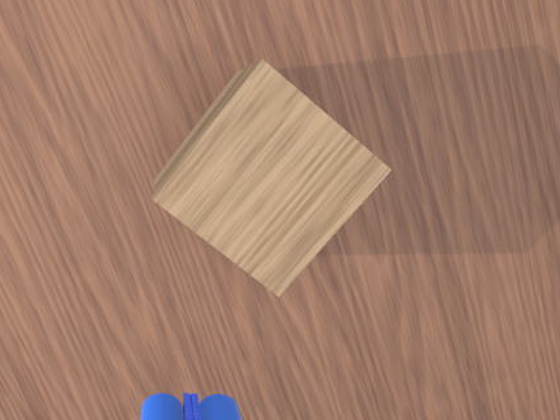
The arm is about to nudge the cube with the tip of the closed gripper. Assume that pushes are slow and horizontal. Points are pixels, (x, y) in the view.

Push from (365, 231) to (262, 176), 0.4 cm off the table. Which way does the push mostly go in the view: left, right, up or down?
left

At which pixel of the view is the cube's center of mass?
(255, 175)

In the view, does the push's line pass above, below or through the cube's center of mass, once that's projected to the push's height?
Through it

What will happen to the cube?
It slides along with almost no turn.
